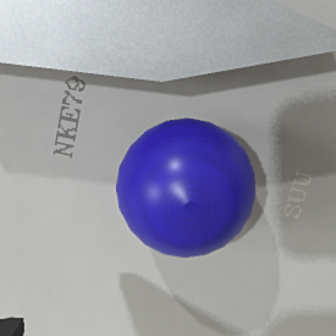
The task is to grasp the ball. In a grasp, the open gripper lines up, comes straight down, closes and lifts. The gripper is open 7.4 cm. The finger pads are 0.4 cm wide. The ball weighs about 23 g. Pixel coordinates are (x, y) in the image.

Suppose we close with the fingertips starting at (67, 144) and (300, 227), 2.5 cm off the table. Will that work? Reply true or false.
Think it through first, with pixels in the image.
Way in: clear.
The fingers overlap it by 1.7 cm from their tips.
Width at the pads: 4.0 cm
Once gripped, the pads press on it about 10° from head-on.
Weight: about 23 g
Center of mass: (185, 188), 0.1 cm horizontally from the middle of where it's gripped
The pads can hold that.
Answer: true
